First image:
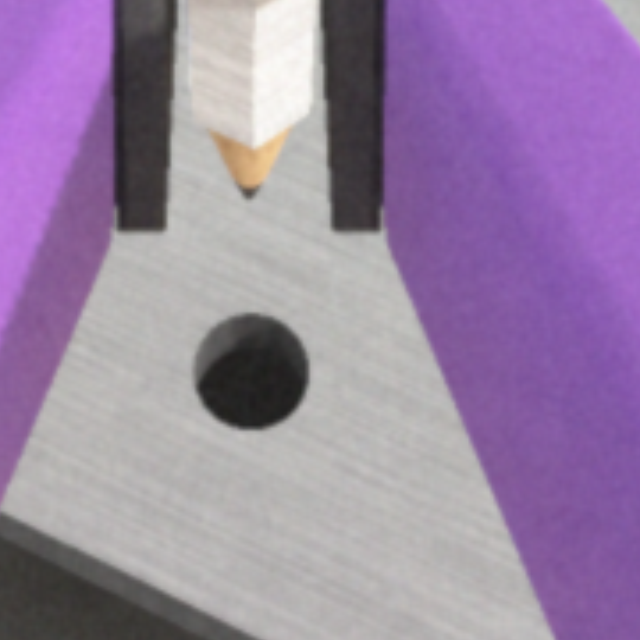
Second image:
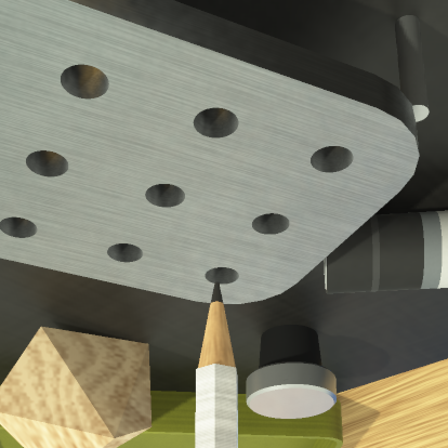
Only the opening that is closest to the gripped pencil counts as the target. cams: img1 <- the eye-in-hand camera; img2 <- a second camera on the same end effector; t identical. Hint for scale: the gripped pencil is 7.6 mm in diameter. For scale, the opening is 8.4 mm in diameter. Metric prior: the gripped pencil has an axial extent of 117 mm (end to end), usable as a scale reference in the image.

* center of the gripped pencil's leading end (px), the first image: (248, 194)
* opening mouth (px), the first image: (251, 371)
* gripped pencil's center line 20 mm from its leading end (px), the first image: (248, 63)
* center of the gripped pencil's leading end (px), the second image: (216, 282)
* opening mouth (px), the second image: (216, 123)
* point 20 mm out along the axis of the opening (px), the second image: (215, 215)
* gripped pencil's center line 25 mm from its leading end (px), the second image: (216, 418)
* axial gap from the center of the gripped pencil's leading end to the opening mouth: 33 mm
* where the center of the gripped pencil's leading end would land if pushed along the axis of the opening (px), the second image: (216, 124)
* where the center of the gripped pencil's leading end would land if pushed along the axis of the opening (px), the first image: (248, 366)
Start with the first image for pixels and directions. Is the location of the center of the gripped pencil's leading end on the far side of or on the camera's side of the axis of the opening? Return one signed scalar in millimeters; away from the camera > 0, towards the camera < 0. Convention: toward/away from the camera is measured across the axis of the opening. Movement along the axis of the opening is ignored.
0
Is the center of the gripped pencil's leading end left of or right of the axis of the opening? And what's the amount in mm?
0 mm
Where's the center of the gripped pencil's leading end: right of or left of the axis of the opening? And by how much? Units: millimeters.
0 mm
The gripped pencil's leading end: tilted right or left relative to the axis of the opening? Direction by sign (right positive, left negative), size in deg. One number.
0
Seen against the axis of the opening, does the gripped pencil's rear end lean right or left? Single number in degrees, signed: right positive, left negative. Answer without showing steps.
0
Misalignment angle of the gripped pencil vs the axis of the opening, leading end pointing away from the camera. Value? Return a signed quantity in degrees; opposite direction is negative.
0
